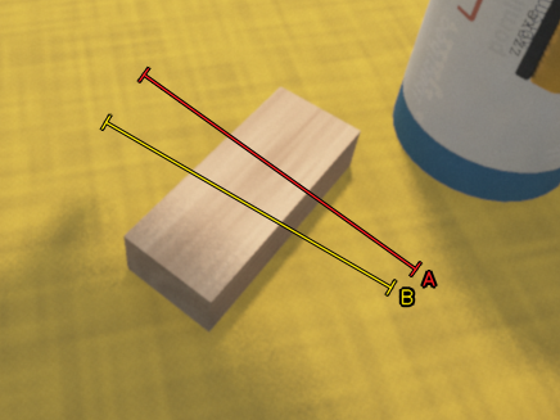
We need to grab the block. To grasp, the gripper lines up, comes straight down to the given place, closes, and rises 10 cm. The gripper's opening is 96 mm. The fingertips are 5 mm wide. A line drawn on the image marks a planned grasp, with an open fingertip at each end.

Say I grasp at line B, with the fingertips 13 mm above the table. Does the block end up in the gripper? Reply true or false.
true
